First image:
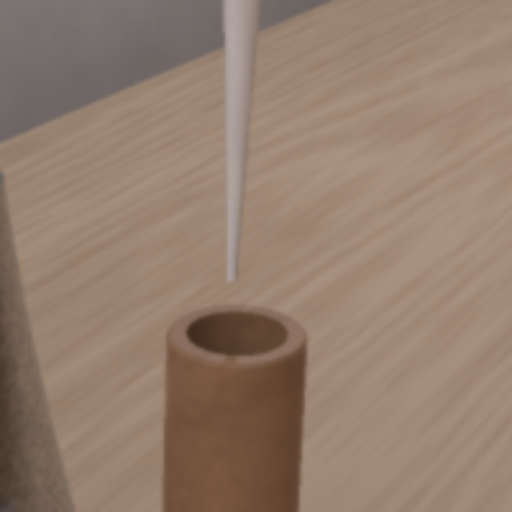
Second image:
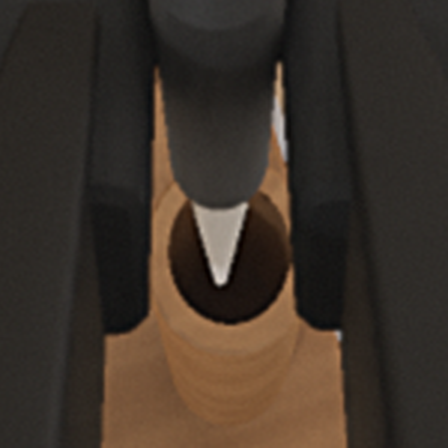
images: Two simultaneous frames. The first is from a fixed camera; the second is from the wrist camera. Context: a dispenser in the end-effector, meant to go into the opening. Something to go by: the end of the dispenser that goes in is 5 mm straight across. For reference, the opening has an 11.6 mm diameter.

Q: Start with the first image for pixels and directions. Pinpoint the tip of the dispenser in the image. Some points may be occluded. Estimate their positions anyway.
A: (232, 280)
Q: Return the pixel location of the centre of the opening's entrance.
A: (237, 333)
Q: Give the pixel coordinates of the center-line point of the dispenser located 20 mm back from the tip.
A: (238, 114)
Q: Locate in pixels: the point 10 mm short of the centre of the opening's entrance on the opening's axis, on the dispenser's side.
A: (240, 252)
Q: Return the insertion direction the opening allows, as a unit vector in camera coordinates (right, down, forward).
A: [-0.07, 0.93, 0.35]
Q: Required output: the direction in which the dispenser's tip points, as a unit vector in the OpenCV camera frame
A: [-0.07, 0.93, 0.35]
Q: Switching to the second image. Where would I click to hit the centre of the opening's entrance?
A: (229, 250)
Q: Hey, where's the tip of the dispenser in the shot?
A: (220, 277)
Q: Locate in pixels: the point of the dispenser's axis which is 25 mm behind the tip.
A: (219, 221)
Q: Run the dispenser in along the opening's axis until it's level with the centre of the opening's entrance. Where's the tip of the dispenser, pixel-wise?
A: (220, 287)
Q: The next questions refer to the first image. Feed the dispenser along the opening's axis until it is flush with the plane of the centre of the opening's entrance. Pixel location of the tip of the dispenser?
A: (230, 321)
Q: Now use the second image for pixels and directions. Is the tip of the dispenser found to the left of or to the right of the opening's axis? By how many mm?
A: 1 mm left
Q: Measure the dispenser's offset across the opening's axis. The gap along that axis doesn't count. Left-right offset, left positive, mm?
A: 1 mm
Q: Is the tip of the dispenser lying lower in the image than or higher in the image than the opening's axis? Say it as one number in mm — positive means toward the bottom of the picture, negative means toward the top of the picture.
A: +3
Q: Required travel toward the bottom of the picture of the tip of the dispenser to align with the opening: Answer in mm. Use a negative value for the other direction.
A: -3
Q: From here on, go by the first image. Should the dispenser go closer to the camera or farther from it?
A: Closer
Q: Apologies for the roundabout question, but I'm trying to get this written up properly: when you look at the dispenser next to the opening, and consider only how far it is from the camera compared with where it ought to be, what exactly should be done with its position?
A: Move it closer to the camera
